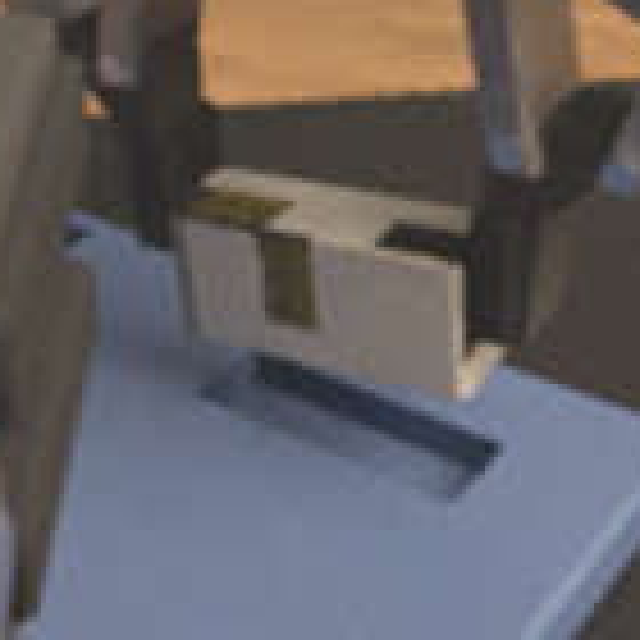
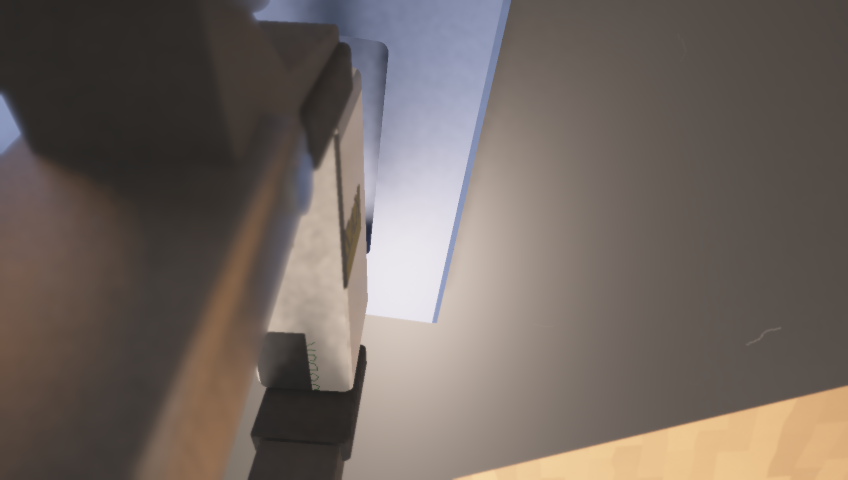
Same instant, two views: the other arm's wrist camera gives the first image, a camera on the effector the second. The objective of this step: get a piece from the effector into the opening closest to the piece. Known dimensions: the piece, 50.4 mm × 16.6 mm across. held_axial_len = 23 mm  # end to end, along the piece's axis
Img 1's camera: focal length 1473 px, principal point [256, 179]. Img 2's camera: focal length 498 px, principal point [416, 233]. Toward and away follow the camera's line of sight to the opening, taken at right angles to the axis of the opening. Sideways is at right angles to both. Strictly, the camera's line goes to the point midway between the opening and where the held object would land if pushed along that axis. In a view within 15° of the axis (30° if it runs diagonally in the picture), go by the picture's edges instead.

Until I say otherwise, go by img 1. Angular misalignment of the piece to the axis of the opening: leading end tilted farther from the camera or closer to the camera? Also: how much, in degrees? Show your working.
Leading end at [341, 340]
20 mm back along its center line: [331, 229]
If it were straight, that would be at [337, 232]
The difference has a component of 3.3 px farther from the camera
At about 3.31 px/mm, that's 3.3 / 3.31 = 1.0 mm
Its tail end leans asin(1.0 / 20) = 3° that way, so its leading end points closer to the camera
=> 3 deg closer

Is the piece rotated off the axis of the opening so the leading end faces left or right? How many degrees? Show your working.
Leading end at [341, 340]
20 mm back along its center line: [331, 229]
If it were straight, that would be at [337, 232]
The difference has a component of 5.9 px left
At about 6.55 px/mm, that's 5.9 / 6.55 = 0.9 mm
Its tail end leans asin(0.9 / 20) = 3° that way, so its leading end points right
=> 3 deg right

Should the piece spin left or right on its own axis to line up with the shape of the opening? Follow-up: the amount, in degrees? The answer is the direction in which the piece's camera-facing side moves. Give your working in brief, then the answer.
Across its leading end, its midline runs from [212, 309] to [484, 374]
Matched to the opening, that would run from [220, 303] to [477, 382]
So it's rolled about 6° right
=> 6 deg left
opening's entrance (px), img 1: [344, 419]
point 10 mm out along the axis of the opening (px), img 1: [342, 369]
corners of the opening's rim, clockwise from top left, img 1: [191, 394], [252, 345], [508, 445], [452, 506]
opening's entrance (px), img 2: [337, 159]
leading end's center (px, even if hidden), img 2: [320, 201]
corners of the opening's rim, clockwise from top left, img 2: [293, 28], [389, 42], [369, 255], [298, 246]
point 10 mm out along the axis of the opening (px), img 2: [327, 185]
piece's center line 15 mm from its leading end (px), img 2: [302, 249]
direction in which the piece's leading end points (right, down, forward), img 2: [0.04, -0.57, 0.82]
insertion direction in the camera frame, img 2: [0.06, -0.62, 0.79]
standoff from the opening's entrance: 15.7 mm
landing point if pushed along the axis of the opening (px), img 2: [336, 159]
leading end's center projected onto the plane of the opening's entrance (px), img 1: [343, 419]
